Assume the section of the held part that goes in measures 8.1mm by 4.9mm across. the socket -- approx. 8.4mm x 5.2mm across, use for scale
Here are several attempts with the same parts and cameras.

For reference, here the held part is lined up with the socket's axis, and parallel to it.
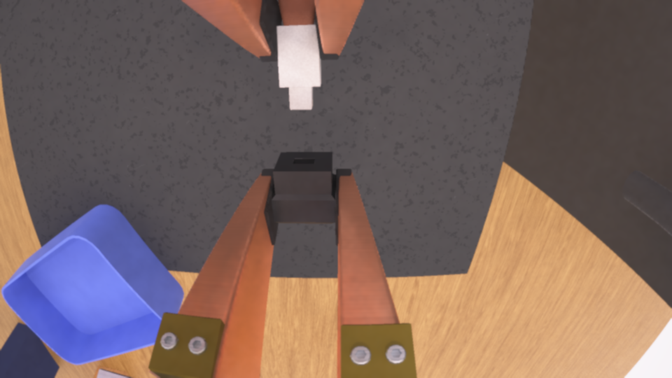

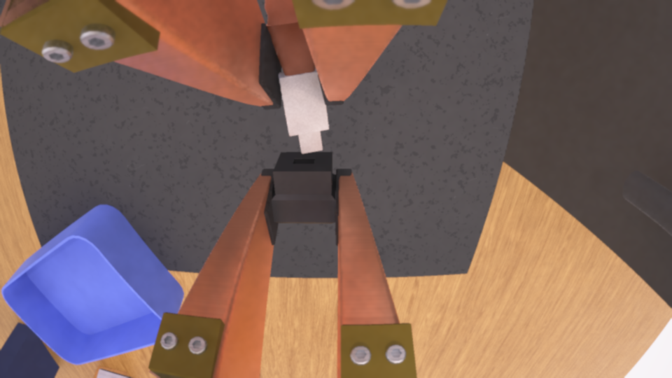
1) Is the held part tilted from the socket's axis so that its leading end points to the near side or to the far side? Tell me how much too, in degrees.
7° to the far side

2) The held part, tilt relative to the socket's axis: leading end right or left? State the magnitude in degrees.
6° right

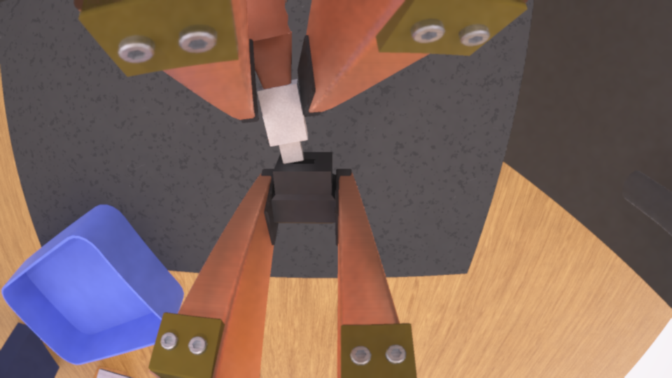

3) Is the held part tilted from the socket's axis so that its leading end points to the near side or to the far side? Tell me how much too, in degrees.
2° to the far side

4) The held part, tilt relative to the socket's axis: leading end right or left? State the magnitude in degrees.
8° right

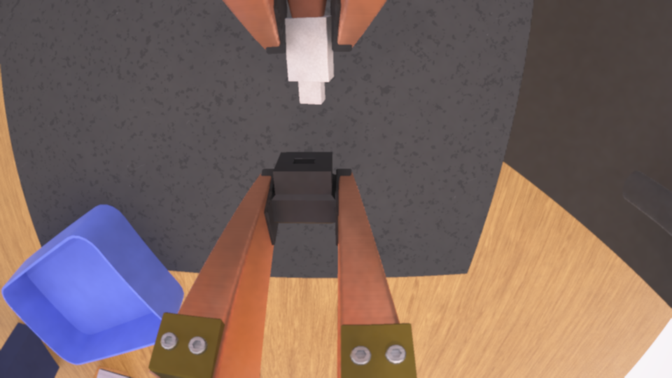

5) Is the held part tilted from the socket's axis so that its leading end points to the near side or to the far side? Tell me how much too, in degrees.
6° to the far side

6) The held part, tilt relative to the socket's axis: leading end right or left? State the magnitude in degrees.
2° right

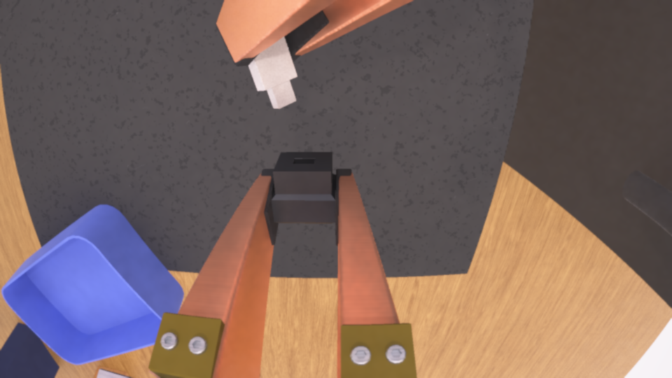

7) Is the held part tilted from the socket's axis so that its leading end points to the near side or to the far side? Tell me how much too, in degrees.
3° to the near side

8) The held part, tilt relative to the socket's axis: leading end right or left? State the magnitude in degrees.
16° right

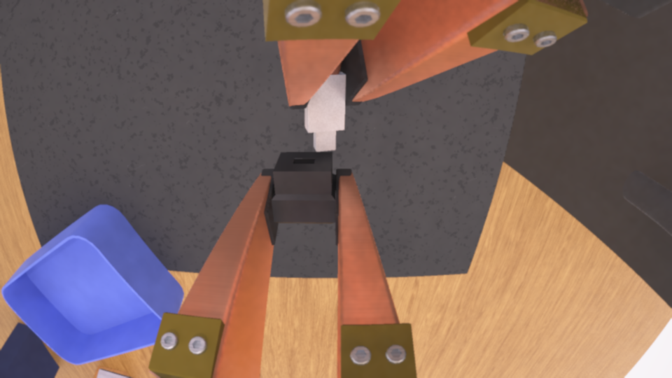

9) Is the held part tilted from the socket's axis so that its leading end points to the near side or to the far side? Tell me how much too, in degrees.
0°

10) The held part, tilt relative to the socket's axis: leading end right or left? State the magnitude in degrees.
1° left

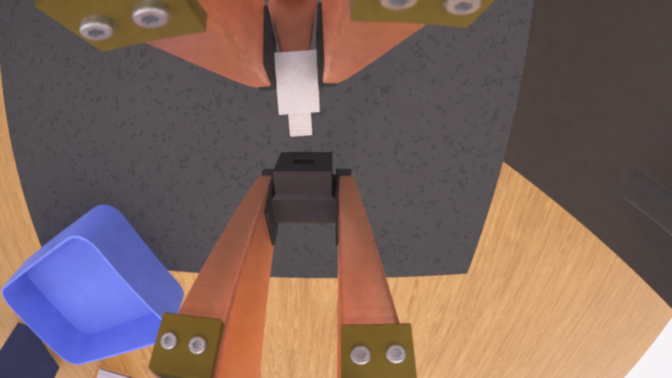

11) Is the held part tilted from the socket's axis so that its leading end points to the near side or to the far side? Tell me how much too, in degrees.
3° to the near side

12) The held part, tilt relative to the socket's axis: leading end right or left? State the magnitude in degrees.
2° right

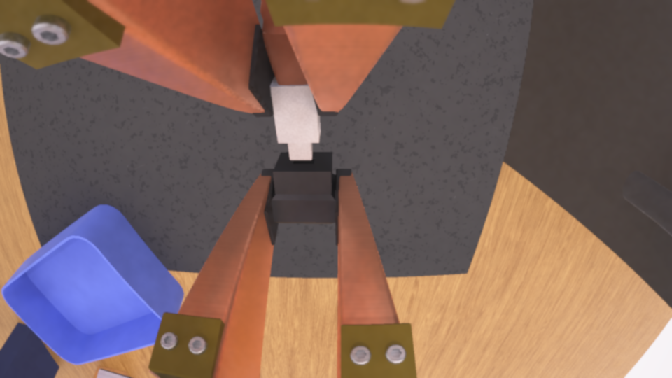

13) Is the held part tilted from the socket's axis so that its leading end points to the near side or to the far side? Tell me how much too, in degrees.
15° to the far side

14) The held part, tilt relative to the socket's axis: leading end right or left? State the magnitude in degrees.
2° right
